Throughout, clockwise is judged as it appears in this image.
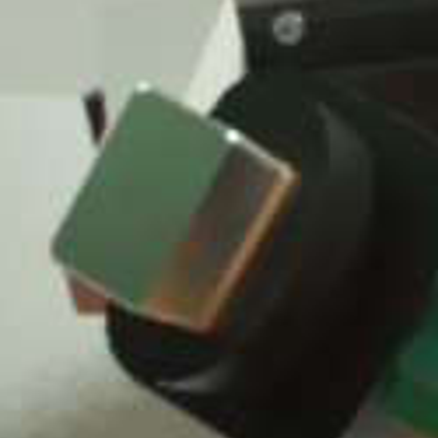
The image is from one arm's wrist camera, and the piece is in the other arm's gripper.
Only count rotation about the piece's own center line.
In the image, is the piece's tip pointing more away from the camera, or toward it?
toward

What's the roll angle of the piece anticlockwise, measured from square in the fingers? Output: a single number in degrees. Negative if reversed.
-32
